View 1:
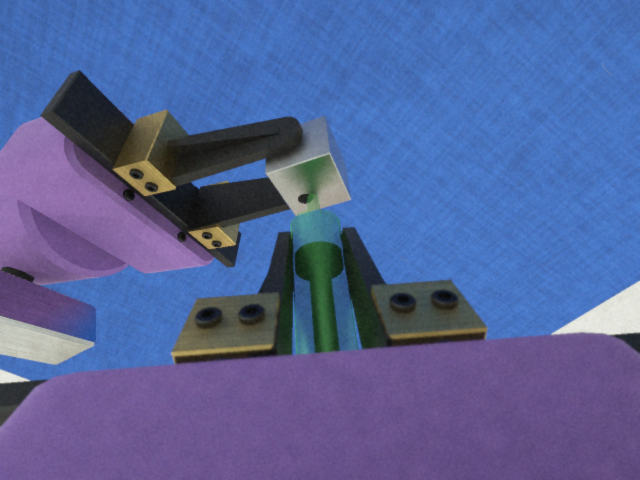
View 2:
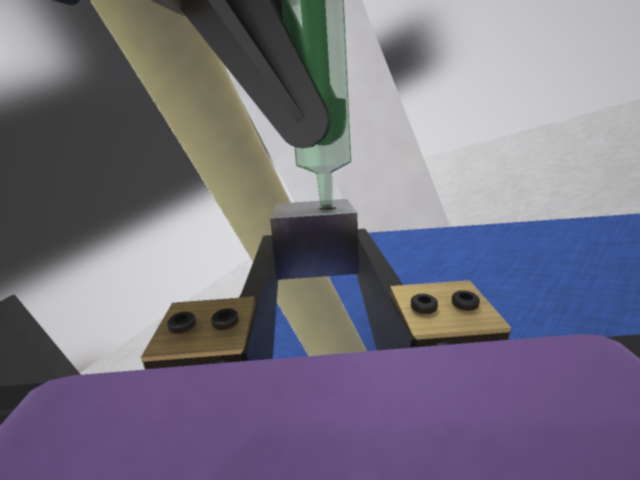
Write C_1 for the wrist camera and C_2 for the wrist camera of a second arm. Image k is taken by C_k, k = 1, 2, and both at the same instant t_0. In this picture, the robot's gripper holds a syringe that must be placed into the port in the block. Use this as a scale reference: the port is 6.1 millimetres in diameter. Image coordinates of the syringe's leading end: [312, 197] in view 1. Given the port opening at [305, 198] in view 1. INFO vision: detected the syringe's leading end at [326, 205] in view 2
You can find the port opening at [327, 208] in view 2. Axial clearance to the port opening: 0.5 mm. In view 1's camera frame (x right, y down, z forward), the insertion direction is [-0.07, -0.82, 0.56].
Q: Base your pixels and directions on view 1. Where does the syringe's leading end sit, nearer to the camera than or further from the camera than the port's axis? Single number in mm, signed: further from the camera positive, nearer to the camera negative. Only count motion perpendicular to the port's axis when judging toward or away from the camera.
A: -1.2
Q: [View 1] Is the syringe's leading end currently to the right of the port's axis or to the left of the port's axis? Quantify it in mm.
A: 3.0 mm right
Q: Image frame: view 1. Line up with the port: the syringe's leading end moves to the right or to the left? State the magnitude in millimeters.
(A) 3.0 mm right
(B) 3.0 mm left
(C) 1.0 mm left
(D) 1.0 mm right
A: B
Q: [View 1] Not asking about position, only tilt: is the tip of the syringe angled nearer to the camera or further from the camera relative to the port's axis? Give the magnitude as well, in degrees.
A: 1 degree further
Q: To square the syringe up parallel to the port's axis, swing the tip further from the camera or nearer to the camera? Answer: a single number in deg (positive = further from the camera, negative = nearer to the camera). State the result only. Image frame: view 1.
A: -1
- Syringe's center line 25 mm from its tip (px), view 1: [317, 248]
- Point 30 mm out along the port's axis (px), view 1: [309, 262]
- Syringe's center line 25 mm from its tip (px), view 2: [321, 129]
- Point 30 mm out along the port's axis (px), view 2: [322, 114]
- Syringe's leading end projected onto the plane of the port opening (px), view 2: [326, 206]
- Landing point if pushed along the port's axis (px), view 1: [312, 196]
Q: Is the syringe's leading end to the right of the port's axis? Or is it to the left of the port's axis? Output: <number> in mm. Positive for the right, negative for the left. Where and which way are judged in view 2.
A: -0.3
